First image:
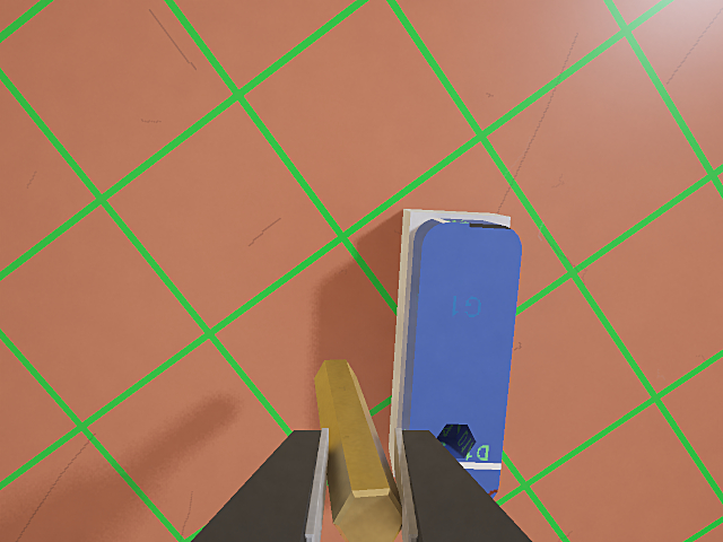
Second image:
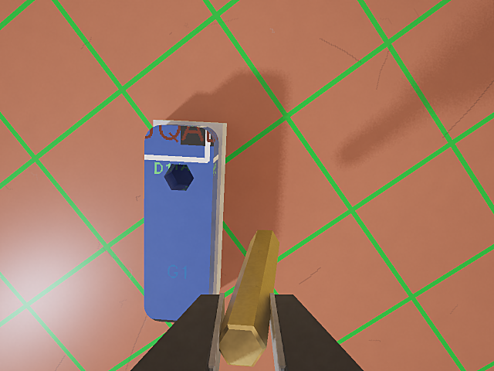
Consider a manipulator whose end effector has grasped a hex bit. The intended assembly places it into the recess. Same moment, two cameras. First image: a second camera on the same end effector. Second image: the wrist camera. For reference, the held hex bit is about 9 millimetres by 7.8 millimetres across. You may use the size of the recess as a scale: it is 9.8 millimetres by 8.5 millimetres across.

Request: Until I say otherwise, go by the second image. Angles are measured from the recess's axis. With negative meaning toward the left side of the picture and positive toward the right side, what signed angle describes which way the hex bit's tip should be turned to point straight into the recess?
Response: -6°

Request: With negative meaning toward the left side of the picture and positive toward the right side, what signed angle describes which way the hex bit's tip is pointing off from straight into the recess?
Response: +6°

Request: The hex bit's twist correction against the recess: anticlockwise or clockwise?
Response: The twist correction is clockwise.

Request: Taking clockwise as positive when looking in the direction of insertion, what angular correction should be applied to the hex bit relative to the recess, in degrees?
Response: 3°

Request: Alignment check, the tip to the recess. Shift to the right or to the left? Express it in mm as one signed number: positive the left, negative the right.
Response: 28

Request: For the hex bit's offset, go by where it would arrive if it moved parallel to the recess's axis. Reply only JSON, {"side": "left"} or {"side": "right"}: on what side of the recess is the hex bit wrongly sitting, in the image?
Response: {"side": "right"}

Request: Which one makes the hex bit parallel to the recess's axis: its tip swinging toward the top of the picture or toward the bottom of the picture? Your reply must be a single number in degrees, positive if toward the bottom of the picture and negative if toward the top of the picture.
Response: 1

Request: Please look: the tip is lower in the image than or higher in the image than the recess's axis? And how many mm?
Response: Lower, 19 mm

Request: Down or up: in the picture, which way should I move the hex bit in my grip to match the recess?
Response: up

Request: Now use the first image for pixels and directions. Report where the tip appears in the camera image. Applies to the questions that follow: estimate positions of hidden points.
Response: [335, 376]

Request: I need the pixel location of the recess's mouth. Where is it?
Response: [455, 441]

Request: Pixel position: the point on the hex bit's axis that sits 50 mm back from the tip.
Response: [367, 508]

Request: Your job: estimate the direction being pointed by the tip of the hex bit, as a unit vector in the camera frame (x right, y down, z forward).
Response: [-0.13, -0.13, 0.98]

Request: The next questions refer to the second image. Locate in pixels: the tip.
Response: [265, 241]

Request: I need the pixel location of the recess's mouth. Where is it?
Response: [178, 177]

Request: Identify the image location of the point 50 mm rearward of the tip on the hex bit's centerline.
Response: [242, 336]

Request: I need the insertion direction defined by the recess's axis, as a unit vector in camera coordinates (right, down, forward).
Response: [0.03, -0.17, 0.98]

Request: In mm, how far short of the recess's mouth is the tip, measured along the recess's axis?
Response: 7 mm

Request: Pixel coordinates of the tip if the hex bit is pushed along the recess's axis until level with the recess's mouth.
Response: [264, 234]

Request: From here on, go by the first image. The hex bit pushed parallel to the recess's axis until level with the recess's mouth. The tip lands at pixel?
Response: [335, 365]

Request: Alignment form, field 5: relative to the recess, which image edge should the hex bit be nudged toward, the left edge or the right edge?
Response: Right edge

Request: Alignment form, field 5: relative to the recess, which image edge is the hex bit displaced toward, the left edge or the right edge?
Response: Left edge
